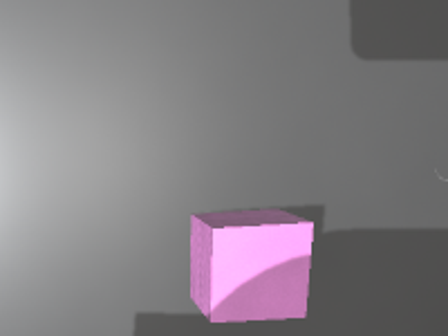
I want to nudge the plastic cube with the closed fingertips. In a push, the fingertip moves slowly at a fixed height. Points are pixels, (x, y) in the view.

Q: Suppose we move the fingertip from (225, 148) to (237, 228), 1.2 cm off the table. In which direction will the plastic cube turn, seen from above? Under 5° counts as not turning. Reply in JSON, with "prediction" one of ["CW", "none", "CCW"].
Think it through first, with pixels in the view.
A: In the view, it goes mostly down.
The center of mass is at (245, 263). Projected to the push's height, it's at (241, 260).
The push's line passes through the center of mass.
Pushing down, through the center of mass, slides it with almost no turn.
Answer: {"prediction": "none"}
